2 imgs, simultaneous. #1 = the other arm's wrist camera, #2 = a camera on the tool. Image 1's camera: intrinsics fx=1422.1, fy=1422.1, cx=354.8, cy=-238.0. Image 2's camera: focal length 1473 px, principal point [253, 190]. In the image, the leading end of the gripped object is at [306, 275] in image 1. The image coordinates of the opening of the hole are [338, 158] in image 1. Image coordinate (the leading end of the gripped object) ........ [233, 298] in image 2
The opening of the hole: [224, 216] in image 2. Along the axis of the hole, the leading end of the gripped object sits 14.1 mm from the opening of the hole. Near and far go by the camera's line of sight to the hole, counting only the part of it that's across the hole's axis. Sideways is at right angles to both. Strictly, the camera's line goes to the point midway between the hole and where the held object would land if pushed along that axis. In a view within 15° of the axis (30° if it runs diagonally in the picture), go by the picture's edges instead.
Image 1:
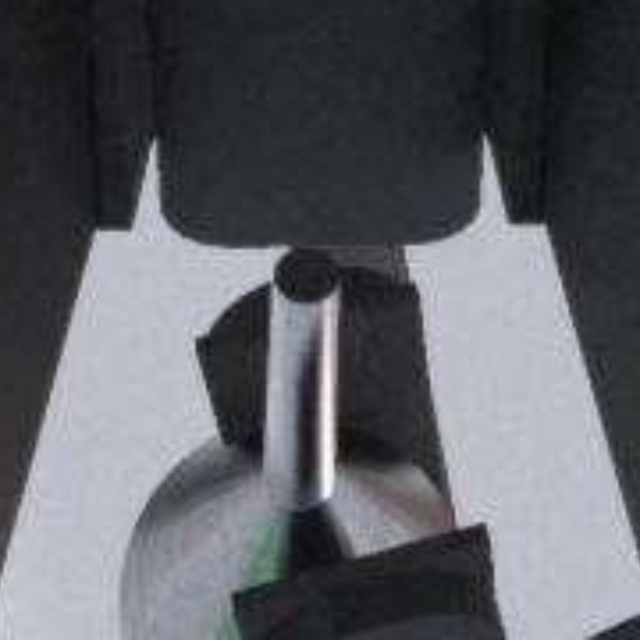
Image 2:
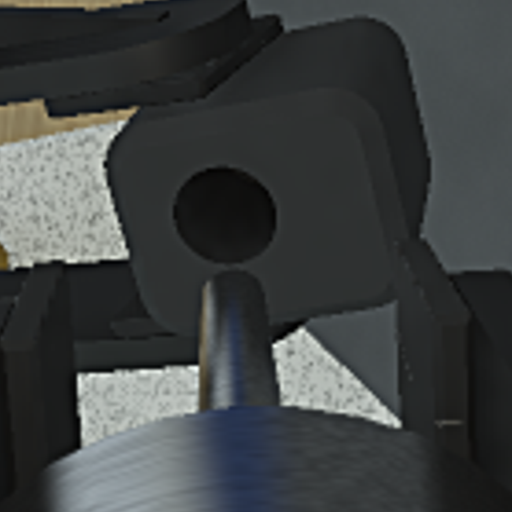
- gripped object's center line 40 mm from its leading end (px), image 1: [297, 520]
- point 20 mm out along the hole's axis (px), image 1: [338, 357]
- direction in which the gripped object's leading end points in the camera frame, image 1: [0.04, -0.81, -0.59]
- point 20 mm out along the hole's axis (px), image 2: [177, 306]
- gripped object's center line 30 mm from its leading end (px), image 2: [244, 482]
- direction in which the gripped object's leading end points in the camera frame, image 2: [-0.04, -0.34, 0.94]
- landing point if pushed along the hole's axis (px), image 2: [261, 235]
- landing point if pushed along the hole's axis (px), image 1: [304, 133]

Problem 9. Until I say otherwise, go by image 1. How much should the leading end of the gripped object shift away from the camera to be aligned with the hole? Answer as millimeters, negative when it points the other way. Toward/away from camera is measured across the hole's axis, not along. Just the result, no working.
-3

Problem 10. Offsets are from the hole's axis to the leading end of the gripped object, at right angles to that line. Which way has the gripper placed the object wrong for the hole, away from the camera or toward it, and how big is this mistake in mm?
Away from the camera, 3 mm.

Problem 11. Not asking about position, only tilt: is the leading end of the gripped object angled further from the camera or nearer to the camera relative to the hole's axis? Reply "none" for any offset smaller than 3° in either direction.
nearer

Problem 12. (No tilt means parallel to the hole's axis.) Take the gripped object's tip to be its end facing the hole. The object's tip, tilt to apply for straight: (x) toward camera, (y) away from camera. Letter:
y

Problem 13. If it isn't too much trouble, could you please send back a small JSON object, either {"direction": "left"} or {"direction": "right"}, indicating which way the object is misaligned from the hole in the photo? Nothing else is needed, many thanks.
{"direction": "left"}

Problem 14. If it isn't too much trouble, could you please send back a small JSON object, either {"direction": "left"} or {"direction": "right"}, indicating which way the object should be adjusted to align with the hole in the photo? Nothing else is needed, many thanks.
{"direction": "right"}
